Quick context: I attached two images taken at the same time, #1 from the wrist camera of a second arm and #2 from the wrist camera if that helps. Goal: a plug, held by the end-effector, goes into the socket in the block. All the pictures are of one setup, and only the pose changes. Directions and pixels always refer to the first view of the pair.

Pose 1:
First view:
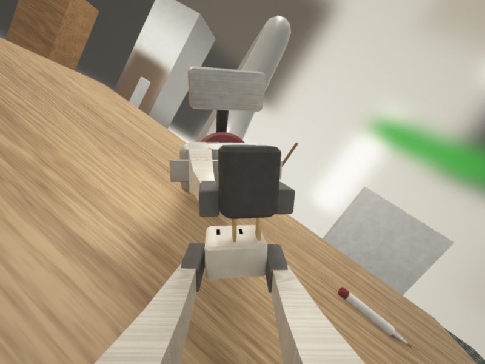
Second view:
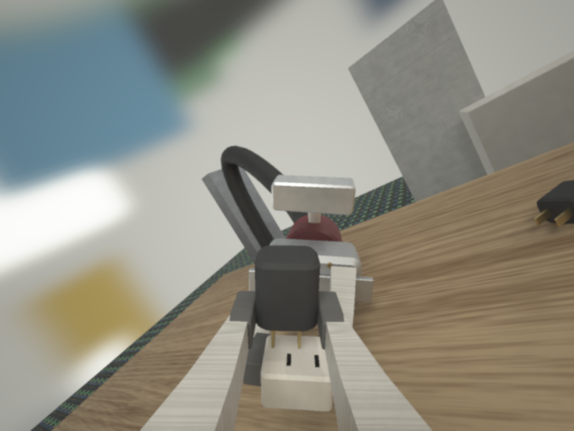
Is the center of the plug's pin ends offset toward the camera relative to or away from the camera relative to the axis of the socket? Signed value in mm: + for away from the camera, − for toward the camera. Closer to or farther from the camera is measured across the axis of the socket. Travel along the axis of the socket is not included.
-8.1
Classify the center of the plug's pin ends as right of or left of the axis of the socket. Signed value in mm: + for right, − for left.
9.1
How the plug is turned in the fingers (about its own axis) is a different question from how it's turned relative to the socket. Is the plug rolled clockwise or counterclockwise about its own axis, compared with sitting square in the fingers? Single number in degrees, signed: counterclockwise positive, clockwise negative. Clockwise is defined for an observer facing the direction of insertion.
0

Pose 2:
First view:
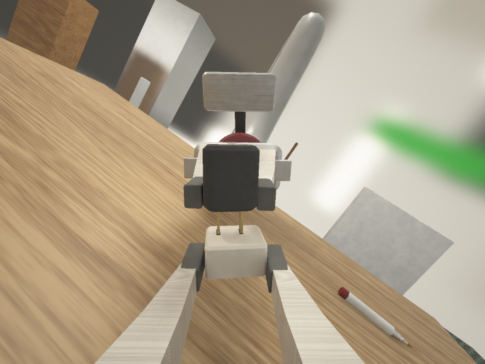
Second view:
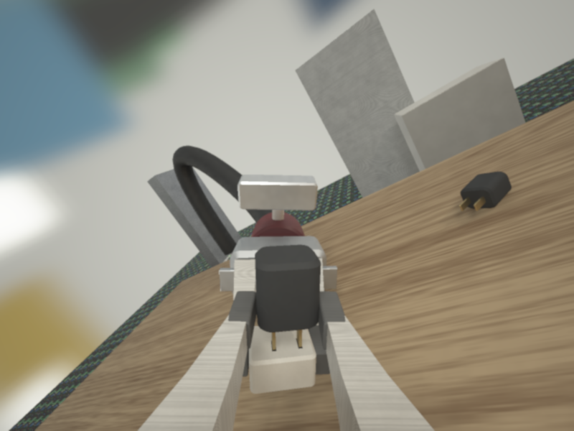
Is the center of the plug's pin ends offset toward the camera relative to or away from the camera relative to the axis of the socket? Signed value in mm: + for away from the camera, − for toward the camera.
-0.1
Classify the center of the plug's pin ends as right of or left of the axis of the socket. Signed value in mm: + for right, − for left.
0.0
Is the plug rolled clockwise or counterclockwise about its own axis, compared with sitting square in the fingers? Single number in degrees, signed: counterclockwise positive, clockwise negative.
8

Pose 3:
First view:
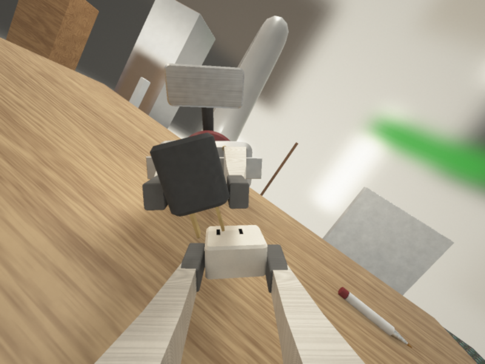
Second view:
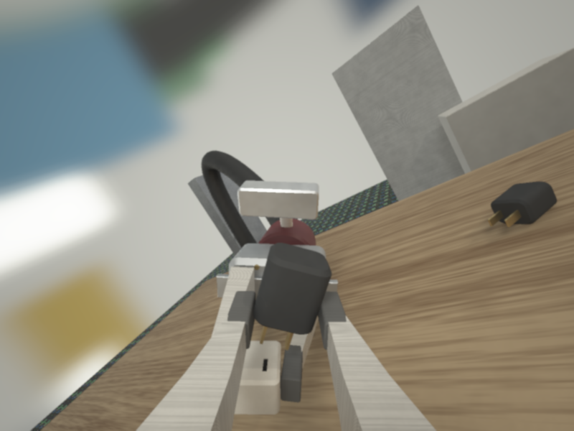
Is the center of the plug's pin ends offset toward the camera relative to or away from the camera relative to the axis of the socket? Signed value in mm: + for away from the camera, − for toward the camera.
-9.1
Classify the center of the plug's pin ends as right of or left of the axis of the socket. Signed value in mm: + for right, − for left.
-9.8
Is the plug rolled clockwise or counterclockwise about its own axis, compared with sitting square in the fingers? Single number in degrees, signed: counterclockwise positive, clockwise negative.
0
